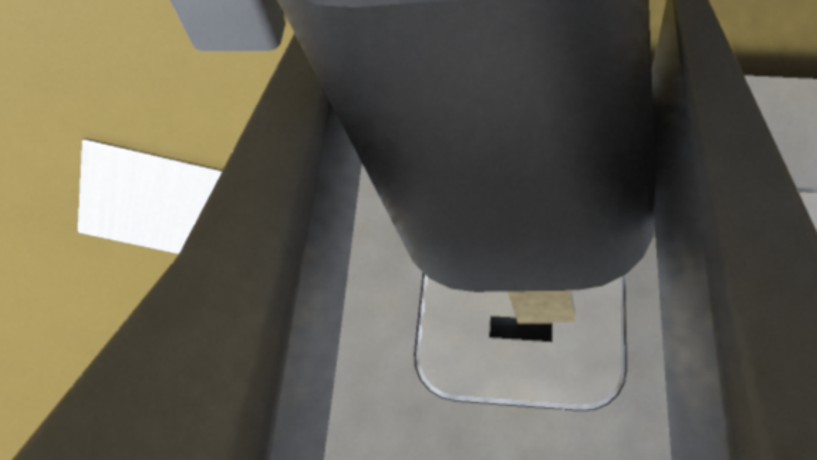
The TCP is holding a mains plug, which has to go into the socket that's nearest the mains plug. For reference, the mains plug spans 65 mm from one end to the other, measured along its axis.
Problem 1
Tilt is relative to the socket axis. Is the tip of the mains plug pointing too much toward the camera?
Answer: No
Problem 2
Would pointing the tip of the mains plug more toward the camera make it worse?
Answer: No
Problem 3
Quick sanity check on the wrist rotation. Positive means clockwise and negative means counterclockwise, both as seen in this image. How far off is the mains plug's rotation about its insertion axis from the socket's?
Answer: -2°
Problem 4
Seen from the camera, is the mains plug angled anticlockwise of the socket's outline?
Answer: Yes
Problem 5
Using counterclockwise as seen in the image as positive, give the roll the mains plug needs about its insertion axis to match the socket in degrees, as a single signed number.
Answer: -2
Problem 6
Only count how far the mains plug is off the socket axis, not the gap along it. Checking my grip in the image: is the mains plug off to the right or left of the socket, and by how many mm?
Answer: Right, 3 mm
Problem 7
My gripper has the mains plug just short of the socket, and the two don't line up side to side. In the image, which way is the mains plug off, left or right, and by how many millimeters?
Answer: Right, 3 mm
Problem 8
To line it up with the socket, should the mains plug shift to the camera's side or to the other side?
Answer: the other side
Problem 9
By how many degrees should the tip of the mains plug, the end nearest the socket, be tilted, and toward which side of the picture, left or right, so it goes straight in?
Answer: 8° to the left
